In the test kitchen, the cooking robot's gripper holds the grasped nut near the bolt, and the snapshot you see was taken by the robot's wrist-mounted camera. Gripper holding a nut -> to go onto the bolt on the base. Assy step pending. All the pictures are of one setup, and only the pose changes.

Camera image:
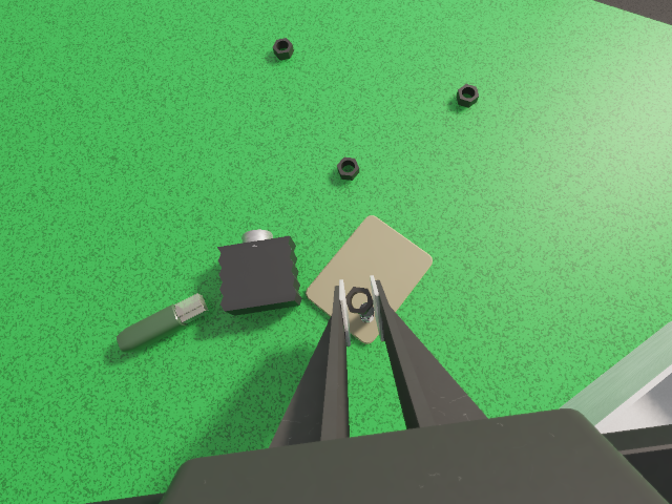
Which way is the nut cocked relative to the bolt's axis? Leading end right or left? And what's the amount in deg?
right, 5°
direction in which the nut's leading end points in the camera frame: [0.14, 0.22, 0.96]
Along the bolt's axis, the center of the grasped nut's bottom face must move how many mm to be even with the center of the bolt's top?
Hard to tell from nearly end-on: about 0 to 6 mm. A side view would help.

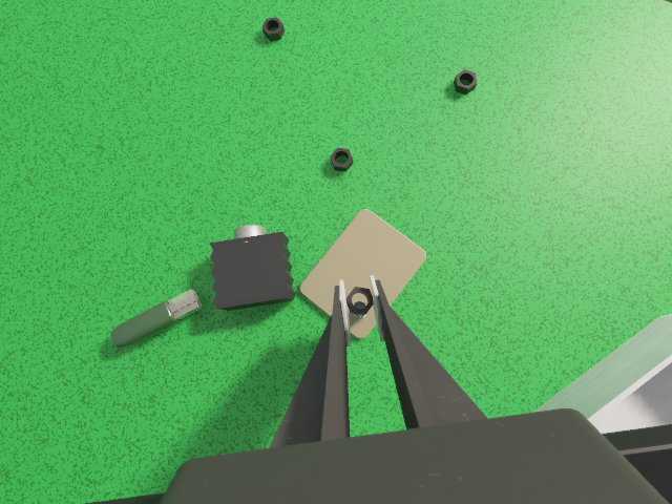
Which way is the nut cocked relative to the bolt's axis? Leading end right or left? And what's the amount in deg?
left, 8°
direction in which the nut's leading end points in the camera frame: [-0.11, 0.23, 0.97]
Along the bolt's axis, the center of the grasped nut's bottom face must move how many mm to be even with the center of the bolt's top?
Hard to tell from nearly end-on: about 0 to 6 mm. A side view would help.

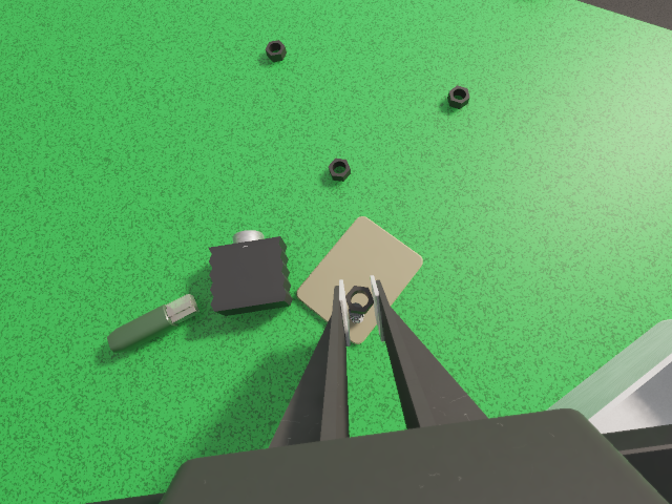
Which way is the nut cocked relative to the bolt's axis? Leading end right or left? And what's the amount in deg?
0°
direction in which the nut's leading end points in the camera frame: [0.05, 0.34, 0.94]
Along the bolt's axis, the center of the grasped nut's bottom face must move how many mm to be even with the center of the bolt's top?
Hard to tell from nearly end-on: about 0 to 7 mm. A side view would help.

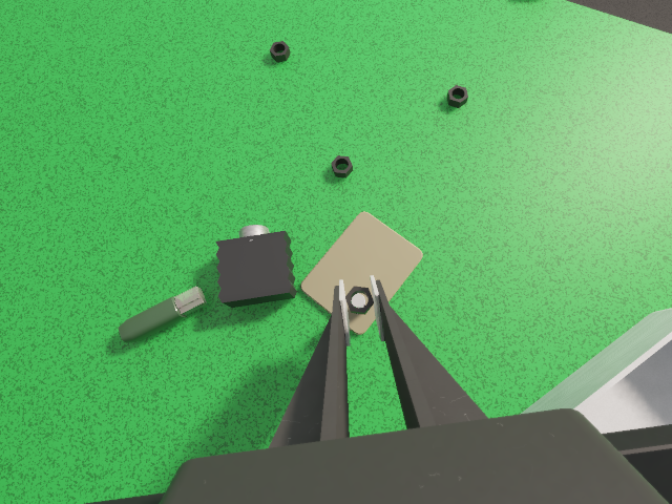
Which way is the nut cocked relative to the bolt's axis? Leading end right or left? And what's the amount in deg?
right, 1°
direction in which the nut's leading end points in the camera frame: [0.07, 0.29, 0.96]
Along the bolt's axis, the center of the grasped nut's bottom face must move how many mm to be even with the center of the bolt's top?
Hard to tell from nearly end-on: about 0 to 14 mm. A side view would help.

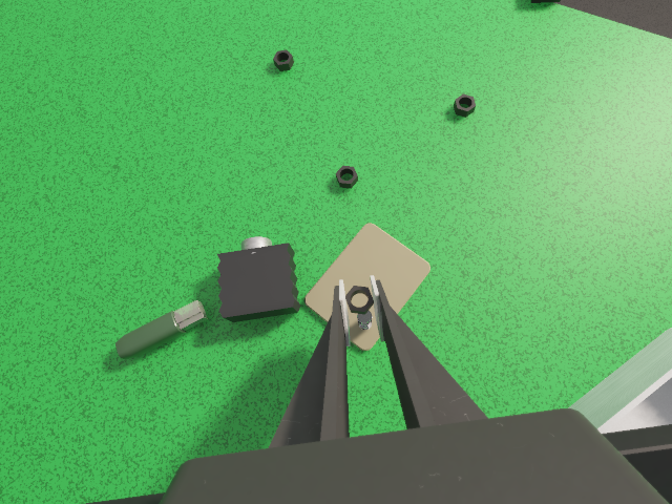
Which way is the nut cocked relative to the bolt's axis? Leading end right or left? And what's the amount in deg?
right, 2°
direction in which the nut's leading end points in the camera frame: [0.08, 0.35, 0.93]
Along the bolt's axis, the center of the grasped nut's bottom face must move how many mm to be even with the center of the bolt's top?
Hard to tell from nearly end-on: about 0 to 8 mm. A side view would help.

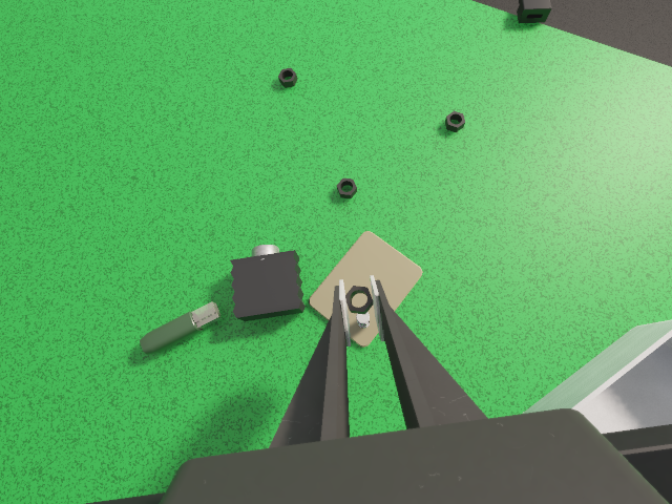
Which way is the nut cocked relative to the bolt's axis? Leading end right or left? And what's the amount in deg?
right, 6°
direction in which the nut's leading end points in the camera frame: [0.15, 0.33, 0.93]
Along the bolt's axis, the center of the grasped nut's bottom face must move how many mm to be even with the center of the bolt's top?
Hard to tell from nearly end-on: about 11 to 35 mm. A side view would help.

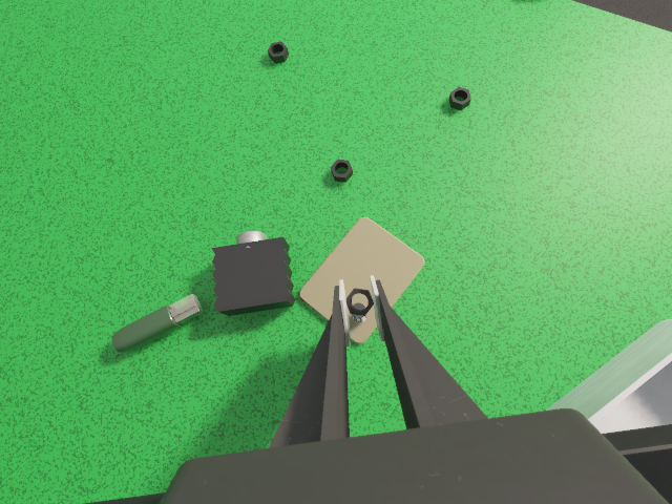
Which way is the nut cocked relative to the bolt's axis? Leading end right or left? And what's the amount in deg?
right, 3°
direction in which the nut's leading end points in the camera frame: [0.09, 0.03, 1.00]
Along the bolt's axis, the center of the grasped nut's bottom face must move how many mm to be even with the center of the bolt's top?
Hard to tell from nearly end-on: about 0 to 8 mm. A side view would help.

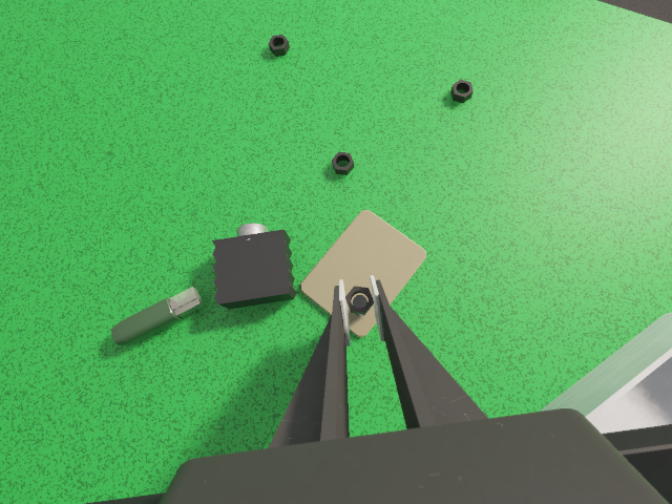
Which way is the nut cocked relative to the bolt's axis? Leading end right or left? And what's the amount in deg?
0°
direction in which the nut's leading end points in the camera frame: [0.05, 0.29, 0.96]
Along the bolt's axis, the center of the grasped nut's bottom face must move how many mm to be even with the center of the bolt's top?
Hard to tell from nearly end-on: about 0 to 5 mm. A side view would help.
